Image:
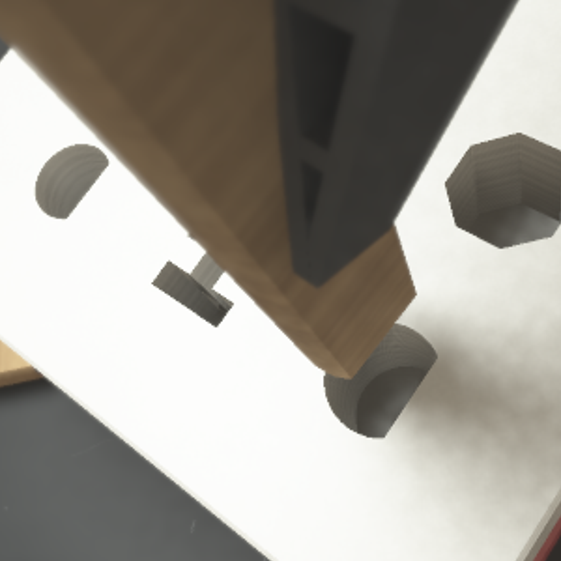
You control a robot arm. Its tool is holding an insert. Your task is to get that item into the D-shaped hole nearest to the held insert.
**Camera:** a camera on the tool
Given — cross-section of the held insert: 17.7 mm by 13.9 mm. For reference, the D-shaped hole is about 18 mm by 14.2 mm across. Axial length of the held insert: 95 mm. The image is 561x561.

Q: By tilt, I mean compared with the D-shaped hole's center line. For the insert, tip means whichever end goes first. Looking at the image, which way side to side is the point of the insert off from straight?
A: Left

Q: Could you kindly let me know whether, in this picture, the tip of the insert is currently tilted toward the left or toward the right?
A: The tip is tilted toward the left.

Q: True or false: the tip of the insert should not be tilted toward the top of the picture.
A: True

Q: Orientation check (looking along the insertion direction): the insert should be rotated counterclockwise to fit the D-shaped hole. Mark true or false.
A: True

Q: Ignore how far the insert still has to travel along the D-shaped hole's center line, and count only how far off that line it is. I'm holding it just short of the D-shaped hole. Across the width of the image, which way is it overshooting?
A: To the left.

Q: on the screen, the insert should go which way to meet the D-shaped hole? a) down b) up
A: a

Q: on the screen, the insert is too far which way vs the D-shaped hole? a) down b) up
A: b

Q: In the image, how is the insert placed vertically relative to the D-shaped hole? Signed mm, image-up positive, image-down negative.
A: +5.1 mm
